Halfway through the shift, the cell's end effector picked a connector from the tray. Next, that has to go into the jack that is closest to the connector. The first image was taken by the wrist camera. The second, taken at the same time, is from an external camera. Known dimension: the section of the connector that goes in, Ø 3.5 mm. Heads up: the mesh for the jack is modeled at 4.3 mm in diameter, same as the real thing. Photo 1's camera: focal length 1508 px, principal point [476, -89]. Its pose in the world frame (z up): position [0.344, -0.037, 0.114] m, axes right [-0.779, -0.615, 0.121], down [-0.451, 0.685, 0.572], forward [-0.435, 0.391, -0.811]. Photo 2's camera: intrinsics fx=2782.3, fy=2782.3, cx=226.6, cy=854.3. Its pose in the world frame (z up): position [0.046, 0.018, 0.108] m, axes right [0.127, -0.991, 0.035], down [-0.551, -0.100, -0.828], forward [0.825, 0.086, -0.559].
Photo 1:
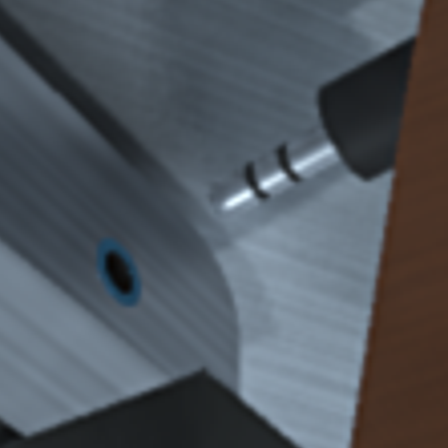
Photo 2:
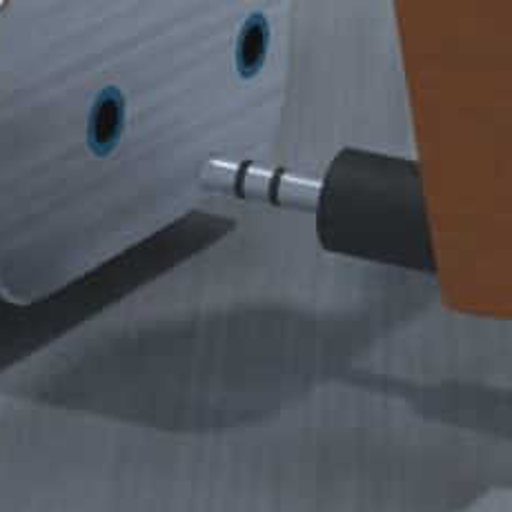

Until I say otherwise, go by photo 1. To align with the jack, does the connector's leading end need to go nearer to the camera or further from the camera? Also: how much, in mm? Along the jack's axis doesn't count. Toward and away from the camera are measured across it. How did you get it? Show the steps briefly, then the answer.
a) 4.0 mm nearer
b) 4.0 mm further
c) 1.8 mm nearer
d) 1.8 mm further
Photo 1: tip at [217, 202], jack at [118, 272]
Photo 2: tip at [202, 170], jack at [106, 121]
Let g be the gap along the axis, d the offset away from photo 1's camera, and s the offset downward in photo 1
s ≈ -1.6 mm
In photo 1 it looks 10.1 mm out along the axis: 0.88 g + 0.48 d = 10.1
In photo 2 it looks 2.2 mm across the axis (down is positive): 0.95 d - 0.31 s = 2.2
Solving: g = 10.5 mm, d = 1.8 mm
=> c

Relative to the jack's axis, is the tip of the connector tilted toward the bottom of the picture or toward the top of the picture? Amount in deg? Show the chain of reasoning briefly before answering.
Tip at [217, 202]
10 mm back along its center line: [309, 153]
If it were straight, that would be at [312, 155]
The difference has a component of 3.2 px toward the top of the picture
At about 11.44 px/mm, that's 3.2 / 11.44 = 0.3 mm
Its rear end leans asin(0.3 / 10) = 2° that way, so its tip points toward the bottom of the picture
=> 2° down

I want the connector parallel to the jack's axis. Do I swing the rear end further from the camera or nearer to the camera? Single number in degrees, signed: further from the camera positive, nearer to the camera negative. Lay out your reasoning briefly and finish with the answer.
If it were straight, the connector would be seen about 65° from end-on
It's seen about 64° from end-on
Its rear end leans 65 - 64 = 1° nearer to the camera, so its tip points further from the camera
=> +1
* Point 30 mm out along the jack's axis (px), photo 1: [408, 128]
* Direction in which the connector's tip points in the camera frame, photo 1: [-0.85, 0.48, 0.22]
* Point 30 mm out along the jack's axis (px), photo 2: [392, 189]
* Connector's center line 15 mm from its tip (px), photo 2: [349, 201]
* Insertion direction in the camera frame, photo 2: [-0.86, -0.31, 0.40]
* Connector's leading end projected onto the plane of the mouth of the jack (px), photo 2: [106, 146]
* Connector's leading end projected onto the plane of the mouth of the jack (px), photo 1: [120, 251]

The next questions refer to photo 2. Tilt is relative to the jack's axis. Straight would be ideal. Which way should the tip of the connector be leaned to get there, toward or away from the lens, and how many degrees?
Away from the lens, 2°

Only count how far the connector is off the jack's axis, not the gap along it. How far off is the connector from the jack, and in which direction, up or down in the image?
2.2 mm down

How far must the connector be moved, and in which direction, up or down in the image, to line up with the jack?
2.2 mm up
